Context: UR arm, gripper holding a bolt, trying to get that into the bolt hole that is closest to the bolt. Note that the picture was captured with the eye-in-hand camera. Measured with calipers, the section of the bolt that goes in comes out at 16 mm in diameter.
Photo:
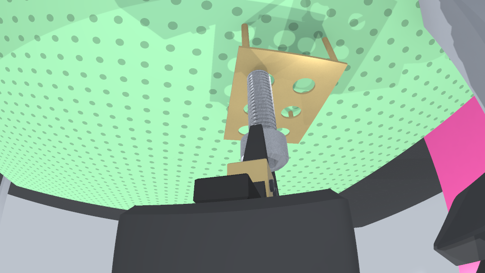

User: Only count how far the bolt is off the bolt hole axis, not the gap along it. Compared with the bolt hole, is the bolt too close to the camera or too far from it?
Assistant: Too close

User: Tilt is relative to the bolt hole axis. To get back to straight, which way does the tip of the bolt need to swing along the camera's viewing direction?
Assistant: Toward the camera

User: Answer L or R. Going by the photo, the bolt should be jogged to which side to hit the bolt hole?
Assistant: R

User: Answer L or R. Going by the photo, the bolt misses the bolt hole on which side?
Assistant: L

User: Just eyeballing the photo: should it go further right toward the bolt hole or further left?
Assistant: It should go further right.
